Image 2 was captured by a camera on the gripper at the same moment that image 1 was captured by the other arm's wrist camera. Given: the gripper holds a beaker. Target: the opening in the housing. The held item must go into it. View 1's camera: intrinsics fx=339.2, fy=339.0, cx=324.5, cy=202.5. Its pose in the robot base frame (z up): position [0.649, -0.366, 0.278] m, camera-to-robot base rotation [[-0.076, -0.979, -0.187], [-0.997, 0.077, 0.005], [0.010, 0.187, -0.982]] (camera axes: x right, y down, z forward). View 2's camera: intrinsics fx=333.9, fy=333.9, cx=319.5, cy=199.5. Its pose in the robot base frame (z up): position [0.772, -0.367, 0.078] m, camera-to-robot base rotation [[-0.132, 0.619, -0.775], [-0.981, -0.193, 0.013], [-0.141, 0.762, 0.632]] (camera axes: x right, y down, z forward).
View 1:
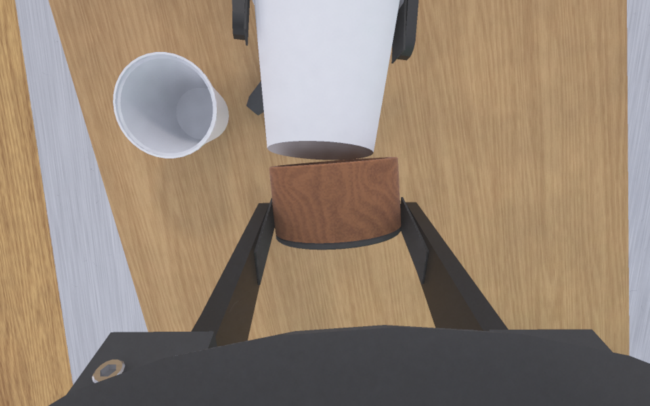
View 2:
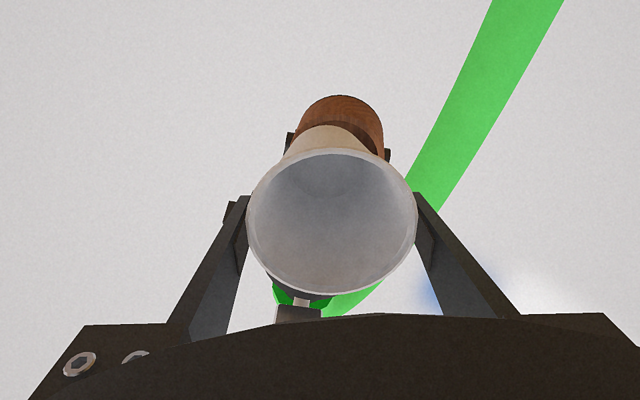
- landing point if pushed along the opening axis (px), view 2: [326, 160]
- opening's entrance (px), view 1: [333, 161]
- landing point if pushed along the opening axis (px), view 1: [321, 162]
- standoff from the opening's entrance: 3.7 mm

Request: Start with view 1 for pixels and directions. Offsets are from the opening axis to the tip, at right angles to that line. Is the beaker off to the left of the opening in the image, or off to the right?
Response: It's off to the left.

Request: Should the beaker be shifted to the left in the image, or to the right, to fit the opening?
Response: It should be shifted to the right.
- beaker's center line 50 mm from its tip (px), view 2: [331, 221]
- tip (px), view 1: [320, 151]

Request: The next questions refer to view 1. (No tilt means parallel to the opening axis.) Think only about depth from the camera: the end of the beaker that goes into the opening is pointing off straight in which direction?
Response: Toward the camera

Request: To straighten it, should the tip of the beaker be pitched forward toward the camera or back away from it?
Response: The tip should be pitched back away from the camera.

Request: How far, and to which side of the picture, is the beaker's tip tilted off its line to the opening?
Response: 7° to the left
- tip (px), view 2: [326, 164]
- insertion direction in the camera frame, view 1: [0.08, 0.99, 0.14]

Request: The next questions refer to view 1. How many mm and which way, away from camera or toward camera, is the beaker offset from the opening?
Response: 1.1 mm toward the camera.

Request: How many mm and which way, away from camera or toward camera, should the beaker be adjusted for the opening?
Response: 1.1 mm away from the camera.
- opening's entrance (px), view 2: [335, 160]
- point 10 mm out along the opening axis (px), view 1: [330, 132]
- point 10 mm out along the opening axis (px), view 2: [334, 171]
